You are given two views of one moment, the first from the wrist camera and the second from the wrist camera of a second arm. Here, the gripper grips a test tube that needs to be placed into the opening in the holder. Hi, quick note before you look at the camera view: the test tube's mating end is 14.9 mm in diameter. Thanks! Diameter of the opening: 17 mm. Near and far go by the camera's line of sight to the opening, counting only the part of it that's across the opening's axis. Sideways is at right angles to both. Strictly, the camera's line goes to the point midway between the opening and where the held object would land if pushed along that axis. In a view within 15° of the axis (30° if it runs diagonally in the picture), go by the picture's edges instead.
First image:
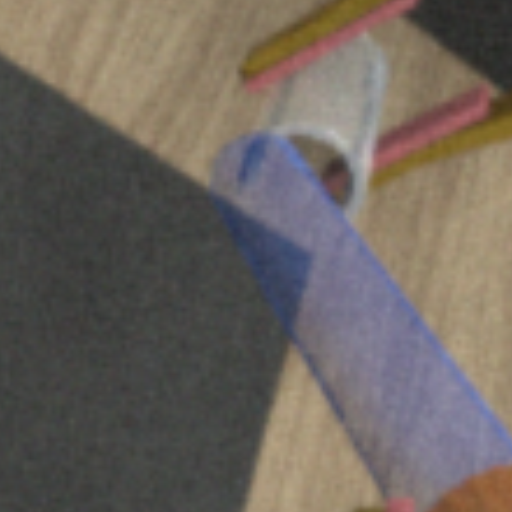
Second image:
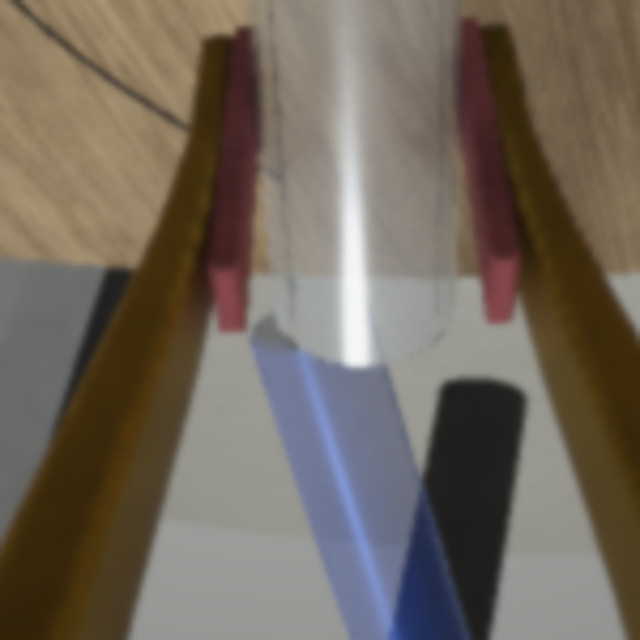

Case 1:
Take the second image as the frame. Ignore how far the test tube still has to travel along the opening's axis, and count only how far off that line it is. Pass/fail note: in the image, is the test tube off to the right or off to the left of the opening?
Off to the left

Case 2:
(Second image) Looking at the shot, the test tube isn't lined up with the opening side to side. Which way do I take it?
Right

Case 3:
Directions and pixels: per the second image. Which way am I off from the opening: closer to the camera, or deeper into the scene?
Deeper into the scene.

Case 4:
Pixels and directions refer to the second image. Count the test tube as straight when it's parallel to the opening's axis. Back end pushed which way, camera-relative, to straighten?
Away from the camera.

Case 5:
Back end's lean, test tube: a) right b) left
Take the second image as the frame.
a

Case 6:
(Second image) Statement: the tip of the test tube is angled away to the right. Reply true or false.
false

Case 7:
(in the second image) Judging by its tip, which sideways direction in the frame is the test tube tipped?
Left
